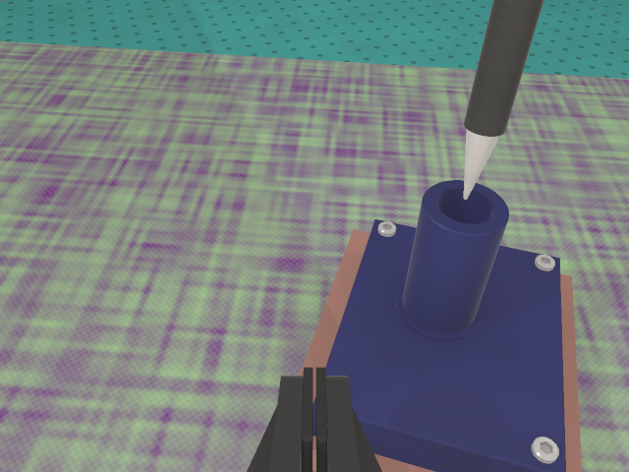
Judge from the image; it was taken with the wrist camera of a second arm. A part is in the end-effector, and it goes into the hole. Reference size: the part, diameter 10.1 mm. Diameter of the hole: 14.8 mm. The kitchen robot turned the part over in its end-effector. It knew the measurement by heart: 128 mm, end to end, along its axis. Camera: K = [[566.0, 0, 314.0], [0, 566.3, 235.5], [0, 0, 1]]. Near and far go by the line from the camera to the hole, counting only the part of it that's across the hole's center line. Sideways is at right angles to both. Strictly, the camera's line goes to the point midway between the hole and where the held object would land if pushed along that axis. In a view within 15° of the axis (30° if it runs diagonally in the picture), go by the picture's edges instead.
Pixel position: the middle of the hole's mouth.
[465, 205]
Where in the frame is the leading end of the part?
[465, 198]
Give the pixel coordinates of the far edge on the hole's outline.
[469, 189]
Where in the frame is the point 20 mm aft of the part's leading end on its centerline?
[483, 131]
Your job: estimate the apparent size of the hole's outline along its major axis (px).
57
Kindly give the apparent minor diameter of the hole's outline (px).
34
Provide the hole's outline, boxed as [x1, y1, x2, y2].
[437, 188, 493, 223]
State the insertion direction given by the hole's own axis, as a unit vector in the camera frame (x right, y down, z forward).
[-0.02, 0.73, 0.68]
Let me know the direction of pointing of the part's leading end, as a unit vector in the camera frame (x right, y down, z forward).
[-0.06, 0.79, 0.62]
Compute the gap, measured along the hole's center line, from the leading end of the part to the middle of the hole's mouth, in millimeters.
1.4
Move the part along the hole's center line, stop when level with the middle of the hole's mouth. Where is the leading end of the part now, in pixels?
[464, 202]
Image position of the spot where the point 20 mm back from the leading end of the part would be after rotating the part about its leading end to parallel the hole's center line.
[482, 134]
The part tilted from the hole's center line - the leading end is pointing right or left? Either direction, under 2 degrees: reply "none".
none
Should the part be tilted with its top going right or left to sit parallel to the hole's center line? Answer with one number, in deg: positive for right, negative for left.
-0.1
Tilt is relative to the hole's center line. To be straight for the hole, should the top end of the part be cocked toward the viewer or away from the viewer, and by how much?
Toward the viewer, 5.4°
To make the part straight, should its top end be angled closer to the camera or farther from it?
It should be angled closer to the camera.
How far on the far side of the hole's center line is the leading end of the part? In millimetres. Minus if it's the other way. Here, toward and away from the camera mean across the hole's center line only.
1.1
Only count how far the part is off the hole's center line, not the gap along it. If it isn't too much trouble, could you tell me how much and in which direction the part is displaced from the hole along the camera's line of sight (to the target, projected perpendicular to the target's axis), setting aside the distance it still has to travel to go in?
1.1 mm away from the camera
